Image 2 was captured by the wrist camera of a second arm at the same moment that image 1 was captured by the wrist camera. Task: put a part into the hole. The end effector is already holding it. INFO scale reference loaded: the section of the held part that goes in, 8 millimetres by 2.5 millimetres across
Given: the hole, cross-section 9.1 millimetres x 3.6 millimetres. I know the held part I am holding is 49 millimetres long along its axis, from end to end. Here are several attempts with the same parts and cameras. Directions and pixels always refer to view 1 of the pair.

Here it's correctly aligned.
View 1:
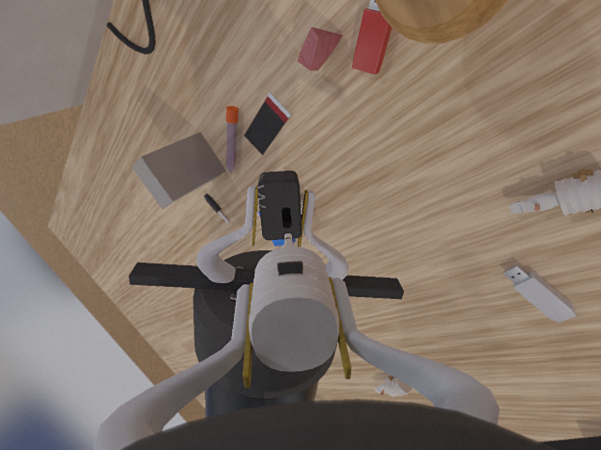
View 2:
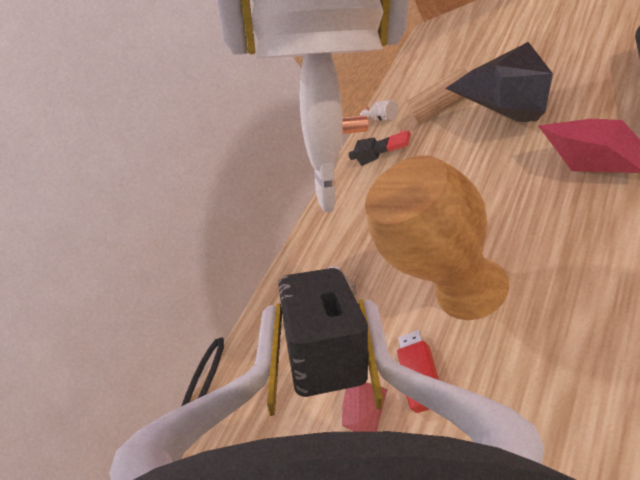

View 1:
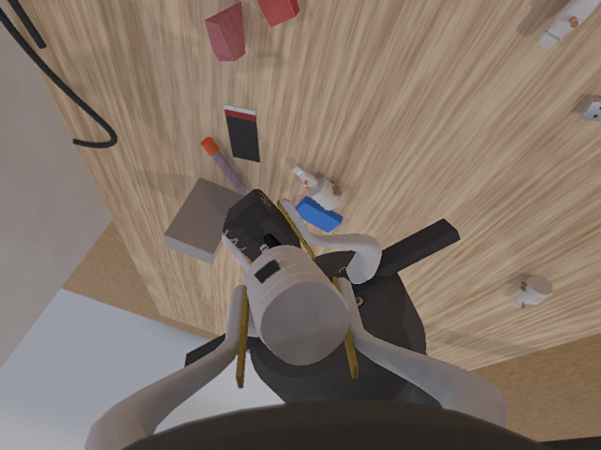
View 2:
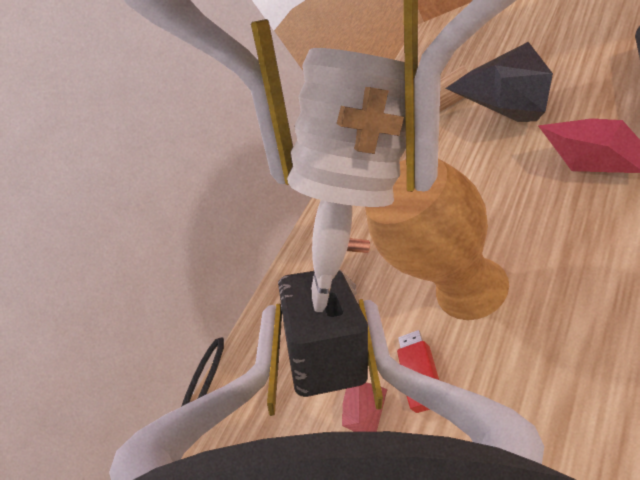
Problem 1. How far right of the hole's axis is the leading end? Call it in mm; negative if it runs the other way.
-2

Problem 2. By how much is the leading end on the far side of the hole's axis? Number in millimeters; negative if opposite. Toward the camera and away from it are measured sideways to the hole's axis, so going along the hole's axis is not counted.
3
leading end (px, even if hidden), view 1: (268, 251)
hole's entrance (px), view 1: (274, 244)
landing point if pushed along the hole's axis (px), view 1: (268, 250)
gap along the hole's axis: 1 mm

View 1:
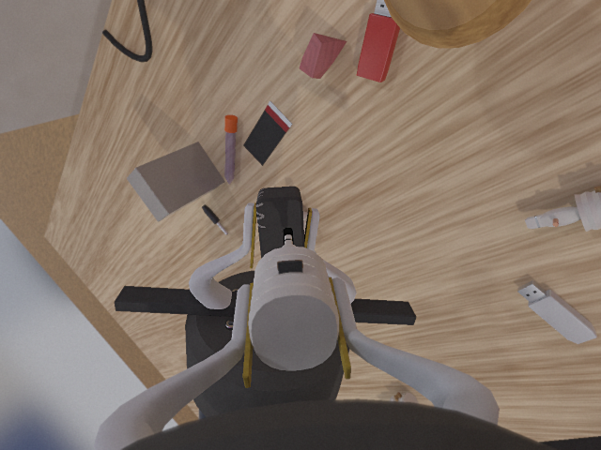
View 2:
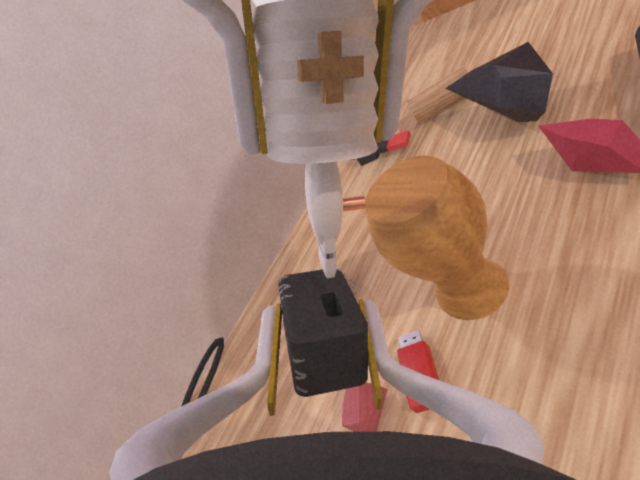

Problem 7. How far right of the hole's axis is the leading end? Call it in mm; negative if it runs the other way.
0

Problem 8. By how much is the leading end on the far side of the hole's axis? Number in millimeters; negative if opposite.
-2
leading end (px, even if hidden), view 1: (288, 243)
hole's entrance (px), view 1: (288, 239)
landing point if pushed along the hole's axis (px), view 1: (288, 234)
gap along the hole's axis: 8 mm

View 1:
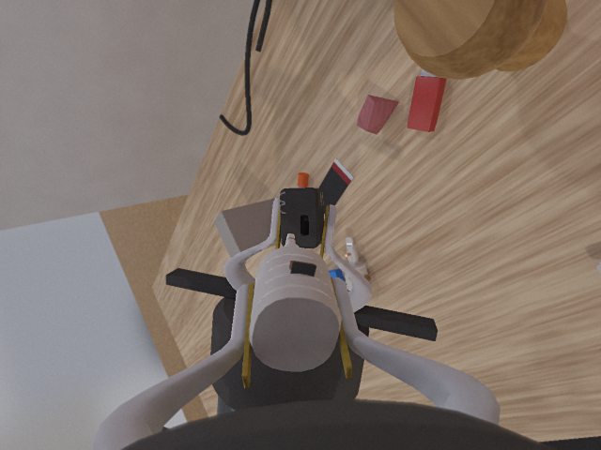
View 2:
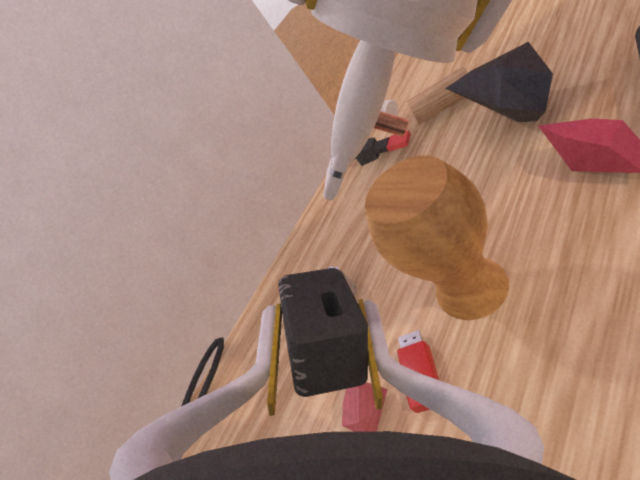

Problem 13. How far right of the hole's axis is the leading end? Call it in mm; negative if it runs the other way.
0

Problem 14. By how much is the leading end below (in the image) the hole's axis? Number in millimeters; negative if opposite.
3
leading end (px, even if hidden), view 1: (288, 241)
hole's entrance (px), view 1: (304, 225)
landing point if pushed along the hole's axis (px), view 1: (305, 232)
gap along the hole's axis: 27 mm

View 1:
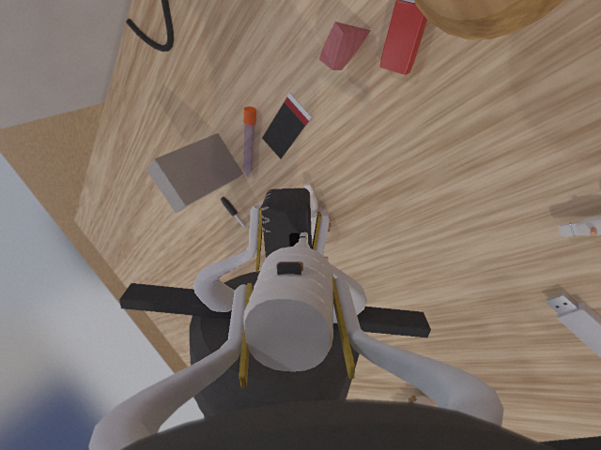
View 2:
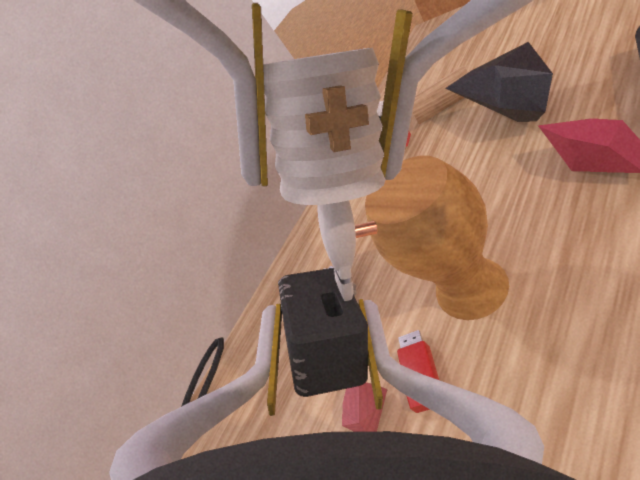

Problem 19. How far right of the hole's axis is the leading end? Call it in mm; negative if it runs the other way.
4

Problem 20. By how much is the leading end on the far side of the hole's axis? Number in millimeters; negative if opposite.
-2
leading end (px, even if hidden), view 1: (305, 240)
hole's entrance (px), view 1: (294, 244)
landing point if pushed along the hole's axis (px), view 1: (305, 239)
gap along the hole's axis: 1 mm

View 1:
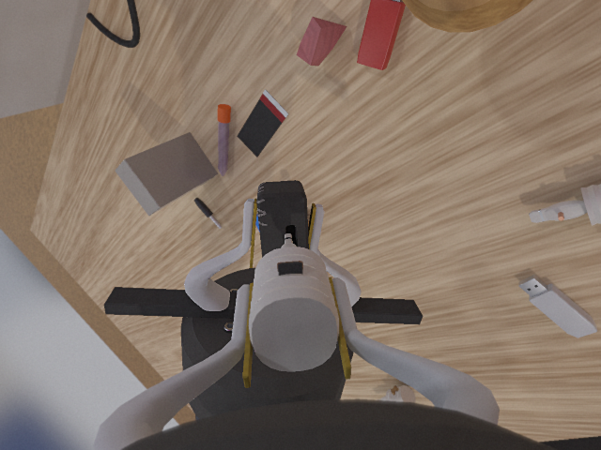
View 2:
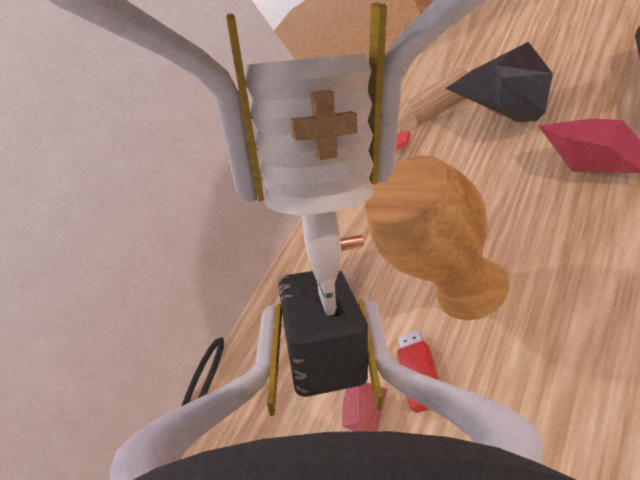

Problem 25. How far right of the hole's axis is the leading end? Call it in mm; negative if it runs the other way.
-1

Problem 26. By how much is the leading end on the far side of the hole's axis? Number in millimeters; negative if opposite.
1
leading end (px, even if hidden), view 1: (288, 241)
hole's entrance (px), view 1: (291, 237)
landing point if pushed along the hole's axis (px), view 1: (288, 241)
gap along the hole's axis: 0 mm
